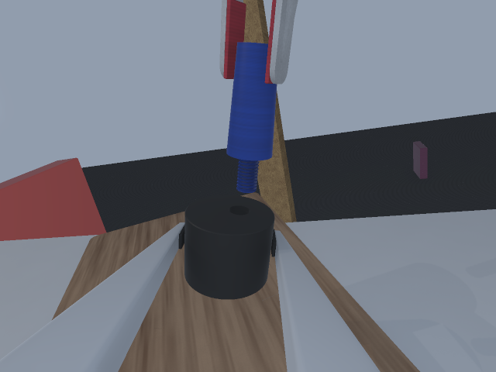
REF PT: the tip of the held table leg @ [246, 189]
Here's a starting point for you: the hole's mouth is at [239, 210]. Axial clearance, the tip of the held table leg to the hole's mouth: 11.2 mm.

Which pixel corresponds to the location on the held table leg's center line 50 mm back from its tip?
[255, 81]
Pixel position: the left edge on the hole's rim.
[228, 209]
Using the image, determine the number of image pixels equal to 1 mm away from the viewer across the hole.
0.9
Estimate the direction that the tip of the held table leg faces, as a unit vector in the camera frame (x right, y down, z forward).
[-0.08, 0.93, 0.36]
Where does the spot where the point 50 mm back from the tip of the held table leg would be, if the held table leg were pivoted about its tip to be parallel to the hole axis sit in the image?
[255, 81]
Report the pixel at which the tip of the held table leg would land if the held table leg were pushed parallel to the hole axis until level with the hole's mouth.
[244, 210]
